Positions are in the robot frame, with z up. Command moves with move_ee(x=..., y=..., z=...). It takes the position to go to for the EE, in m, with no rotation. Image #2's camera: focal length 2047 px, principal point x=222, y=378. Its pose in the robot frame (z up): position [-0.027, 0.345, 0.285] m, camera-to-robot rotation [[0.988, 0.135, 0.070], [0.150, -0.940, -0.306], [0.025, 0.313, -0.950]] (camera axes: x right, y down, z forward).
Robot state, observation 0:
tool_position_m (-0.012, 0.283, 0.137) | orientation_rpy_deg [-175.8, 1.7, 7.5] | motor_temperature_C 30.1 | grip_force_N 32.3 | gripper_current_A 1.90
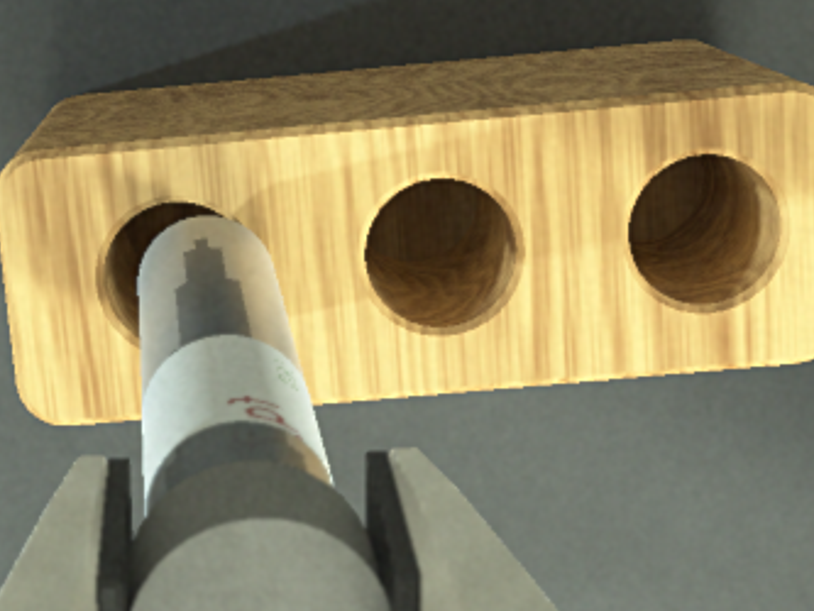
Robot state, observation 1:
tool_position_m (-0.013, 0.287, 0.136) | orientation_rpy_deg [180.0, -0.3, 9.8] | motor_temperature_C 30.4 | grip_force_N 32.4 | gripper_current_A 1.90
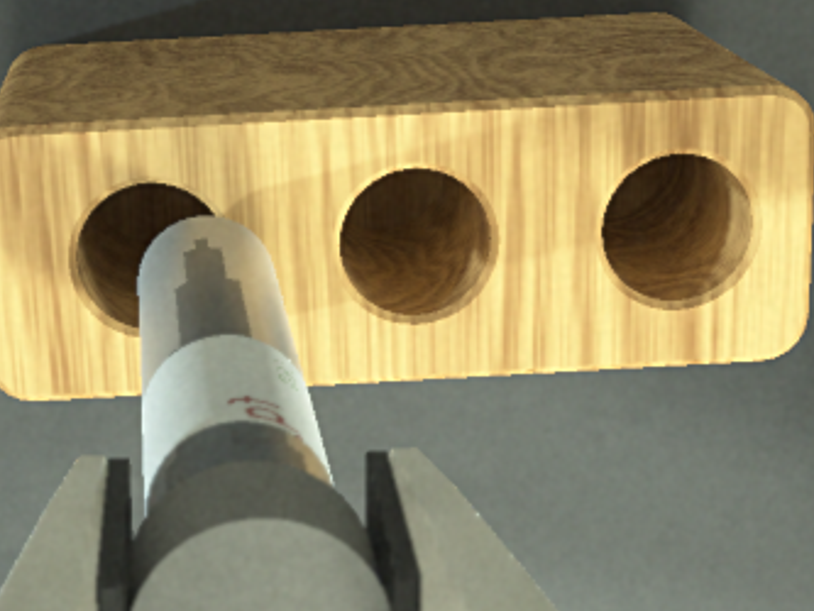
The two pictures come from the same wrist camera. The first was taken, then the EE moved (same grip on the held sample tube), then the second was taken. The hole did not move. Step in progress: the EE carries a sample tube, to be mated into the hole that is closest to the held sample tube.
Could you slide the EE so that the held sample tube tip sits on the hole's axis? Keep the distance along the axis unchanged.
move_ee(x=-0.019, y=0.287, z=0.136)
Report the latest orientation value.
[180.0, -0.3, 9.8]
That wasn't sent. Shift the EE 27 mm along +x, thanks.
move_ee(x=0.014, y=0.287, z=0.136)
